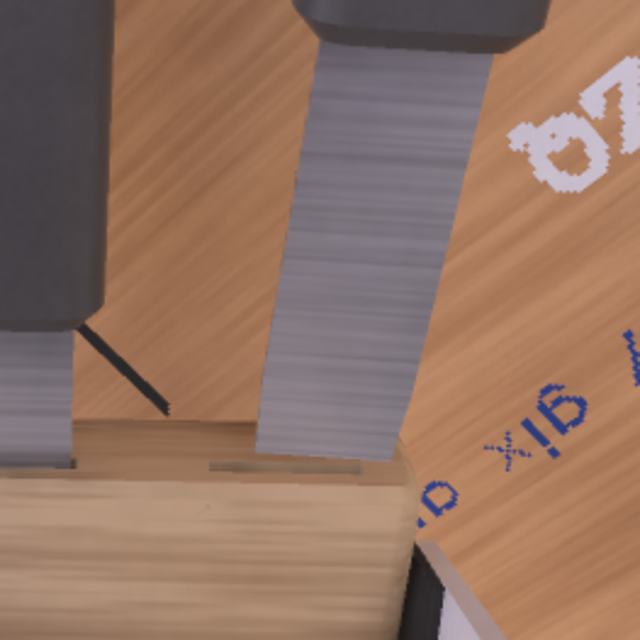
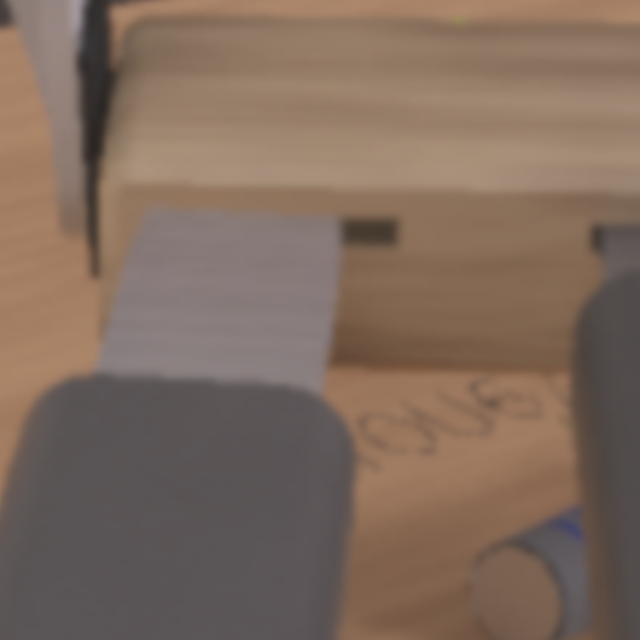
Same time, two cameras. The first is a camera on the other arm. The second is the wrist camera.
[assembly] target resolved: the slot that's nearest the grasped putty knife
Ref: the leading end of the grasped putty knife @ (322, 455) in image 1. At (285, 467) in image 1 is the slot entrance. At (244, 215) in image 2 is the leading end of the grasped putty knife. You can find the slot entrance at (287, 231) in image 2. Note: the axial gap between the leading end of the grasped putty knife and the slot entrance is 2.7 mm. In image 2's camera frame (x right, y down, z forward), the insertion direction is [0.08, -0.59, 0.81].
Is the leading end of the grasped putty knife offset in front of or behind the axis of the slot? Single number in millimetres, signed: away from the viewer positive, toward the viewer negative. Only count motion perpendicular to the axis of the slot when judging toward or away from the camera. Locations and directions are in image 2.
-2.3

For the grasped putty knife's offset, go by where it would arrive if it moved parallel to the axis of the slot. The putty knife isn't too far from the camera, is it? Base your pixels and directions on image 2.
No, it isn't.

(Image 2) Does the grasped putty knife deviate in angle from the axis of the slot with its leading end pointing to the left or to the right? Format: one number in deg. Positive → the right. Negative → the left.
3

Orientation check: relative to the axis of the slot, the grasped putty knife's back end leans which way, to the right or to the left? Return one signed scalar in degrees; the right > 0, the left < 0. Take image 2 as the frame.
-3

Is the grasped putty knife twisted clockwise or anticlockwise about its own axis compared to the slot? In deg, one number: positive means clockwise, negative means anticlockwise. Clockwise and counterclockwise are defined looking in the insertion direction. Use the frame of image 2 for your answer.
1

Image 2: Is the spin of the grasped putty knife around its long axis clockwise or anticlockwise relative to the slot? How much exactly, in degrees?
Clockwise, 1 degree

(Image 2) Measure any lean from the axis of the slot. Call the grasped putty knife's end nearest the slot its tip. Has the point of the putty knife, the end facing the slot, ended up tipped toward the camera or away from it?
Away from it
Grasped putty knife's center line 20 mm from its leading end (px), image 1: (360, 267)
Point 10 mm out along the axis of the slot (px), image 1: (295, 377)
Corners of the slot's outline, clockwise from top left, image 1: (208, 460), (361, 463), (364, 474), (209, 471)
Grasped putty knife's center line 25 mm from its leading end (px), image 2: (212, 361)
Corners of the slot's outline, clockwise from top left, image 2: (177, 214), (398, 218), (397, 248), (177, 243)
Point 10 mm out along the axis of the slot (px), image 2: (284, 295)
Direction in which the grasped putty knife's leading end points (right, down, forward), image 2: [0.13, -0.53, 0.84]
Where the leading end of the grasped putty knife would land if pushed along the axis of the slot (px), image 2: (245, 198)
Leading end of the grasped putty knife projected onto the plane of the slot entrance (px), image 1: (319, 479)
